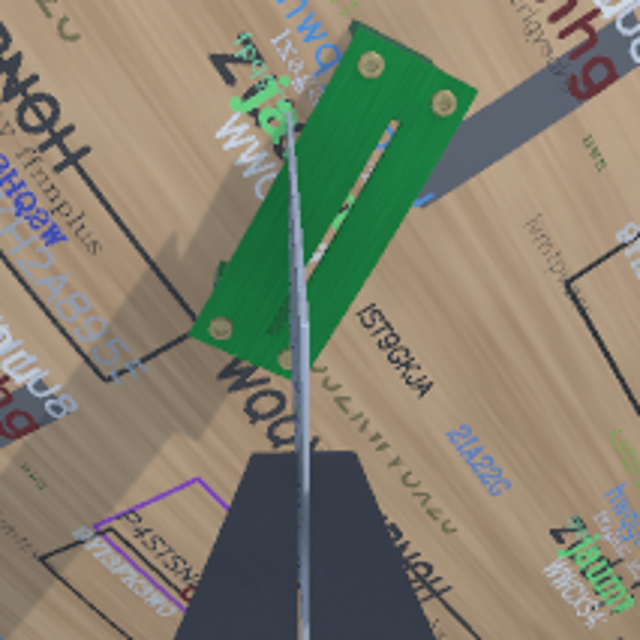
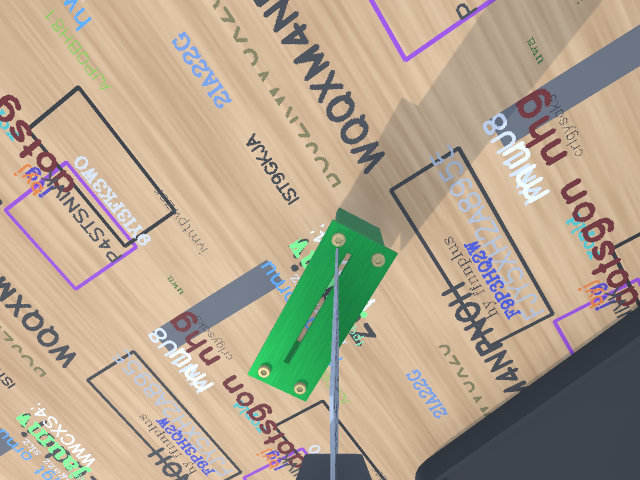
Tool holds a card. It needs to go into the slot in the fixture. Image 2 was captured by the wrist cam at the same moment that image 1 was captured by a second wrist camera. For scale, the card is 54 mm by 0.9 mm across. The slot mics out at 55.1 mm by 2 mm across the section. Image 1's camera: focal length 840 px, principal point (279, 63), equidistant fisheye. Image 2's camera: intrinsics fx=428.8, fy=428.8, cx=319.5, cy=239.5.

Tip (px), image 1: (291, 234)
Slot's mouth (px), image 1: (331, 234)
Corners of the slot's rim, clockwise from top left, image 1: (391, 121), (399, 126), (275, 335), (267, 331)
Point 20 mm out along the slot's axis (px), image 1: (338, 276)
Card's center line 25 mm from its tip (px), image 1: (293, 288)
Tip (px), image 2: (337, 311)
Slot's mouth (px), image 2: (316, 311)
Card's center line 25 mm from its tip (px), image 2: (336, 345)
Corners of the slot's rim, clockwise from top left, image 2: (346, 253), (351, 256), (288, 363), (284, 361)
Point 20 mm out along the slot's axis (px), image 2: (313, 337)
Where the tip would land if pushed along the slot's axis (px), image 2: (337, 311)
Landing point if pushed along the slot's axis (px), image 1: (291, 234)
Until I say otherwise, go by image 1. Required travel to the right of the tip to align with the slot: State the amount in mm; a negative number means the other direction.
8
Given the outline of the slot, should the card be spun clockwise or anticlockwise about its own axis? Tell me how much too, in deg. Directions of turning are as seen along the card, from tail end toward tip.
29° clockwise
